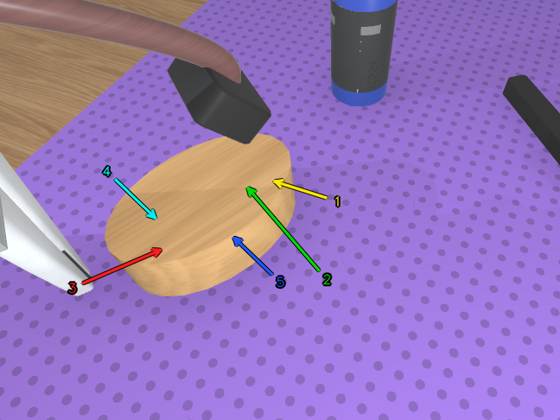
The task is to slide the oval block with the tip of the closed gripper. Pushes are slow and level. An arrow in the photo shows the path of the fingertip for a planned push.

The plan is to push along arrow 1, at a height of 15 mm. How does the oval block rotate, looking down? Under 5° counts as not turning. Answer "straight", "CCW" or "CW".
CCW

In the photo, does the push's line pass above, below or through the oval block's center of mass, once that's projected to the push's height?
Above it

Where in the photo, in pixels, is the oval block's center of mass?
(211, 211)

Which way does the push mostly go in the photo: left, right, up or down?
left

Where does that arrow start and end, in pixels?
From (326, 197) to (275, 181)
